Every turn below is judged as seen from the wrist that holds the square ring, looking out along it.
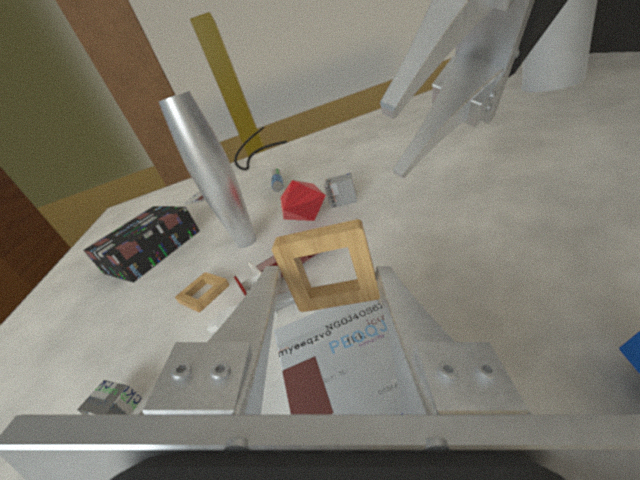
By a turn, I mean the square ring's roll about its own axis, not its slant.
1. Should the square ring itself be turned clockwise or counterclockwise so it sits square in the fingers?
Clockwise
